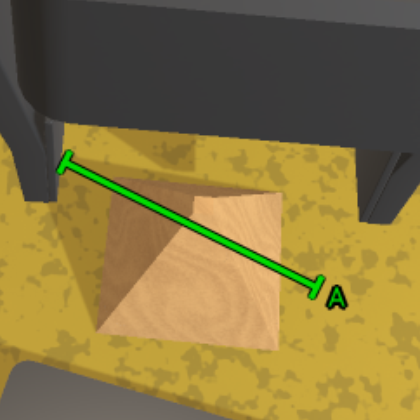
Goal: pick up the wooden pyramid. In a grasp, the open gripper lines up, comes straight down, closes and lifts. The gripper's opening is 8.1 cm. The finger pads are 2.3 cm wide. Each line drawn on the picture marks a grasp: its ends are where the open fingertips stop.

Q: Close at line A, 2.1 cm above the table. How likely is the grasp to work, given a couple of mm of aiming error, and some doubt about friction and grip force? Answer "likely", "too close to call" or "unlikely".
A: unlikely
